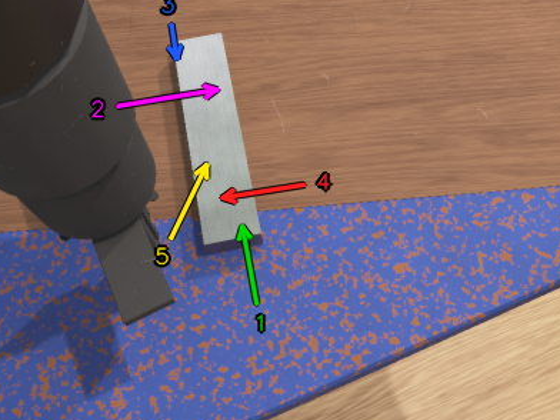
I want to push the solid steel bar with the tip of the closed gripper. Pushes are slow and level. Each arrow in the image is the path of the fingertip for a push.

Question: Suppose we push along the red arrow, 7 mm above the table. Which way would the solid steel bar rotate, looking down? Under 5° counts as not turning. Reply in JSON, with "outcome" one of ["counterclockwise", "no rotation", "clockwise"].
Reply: {"outcome": "clockwise"}
